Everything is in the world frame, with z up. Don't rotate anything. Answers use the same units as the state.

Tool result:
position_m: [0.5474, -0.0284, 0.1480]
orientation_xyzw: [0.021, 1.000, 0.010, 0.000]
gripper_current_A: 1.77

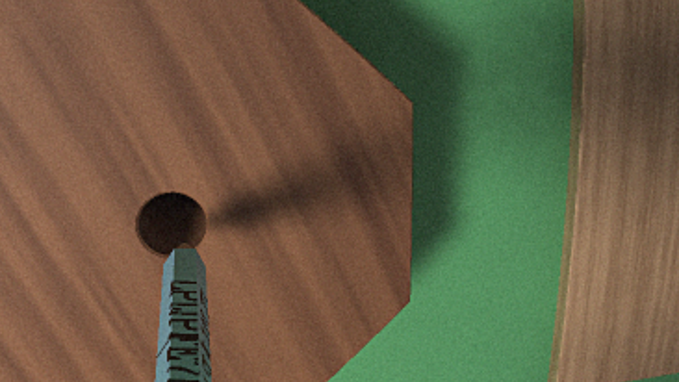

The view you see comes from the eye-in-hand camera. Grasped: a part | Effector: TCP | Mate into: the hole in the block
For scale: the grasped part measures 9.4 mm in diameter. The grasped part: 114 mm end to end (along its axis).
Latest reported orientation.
[0.021, 1.000, 0.010, 0.000]
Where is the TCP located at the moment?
[0.5474, -0.0284, 0.1480]
